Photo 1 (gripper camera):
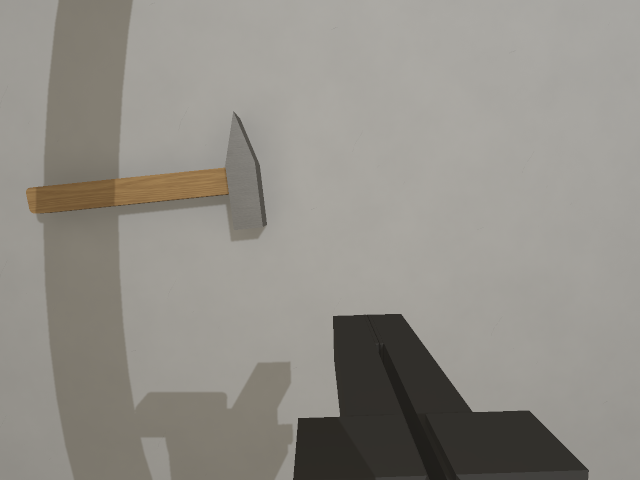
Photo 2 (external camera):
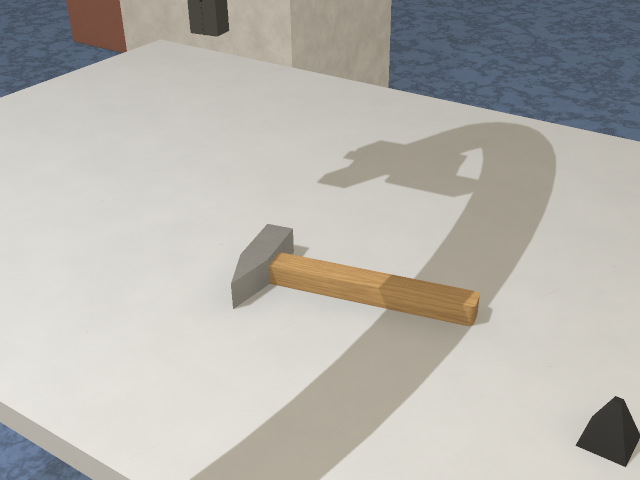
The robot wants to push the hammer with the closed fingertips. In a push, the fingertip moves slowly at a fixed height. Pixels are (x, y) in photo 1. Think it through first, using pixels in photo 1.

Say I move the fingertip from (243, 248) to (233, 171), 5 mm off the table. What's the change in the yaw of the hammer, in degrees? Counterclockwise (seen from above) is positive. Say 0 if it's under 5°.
Center of mass: (233, 184)
The line of the push goes through the center of mass.
That leaves almost no lever to turn it.
Answer: 0
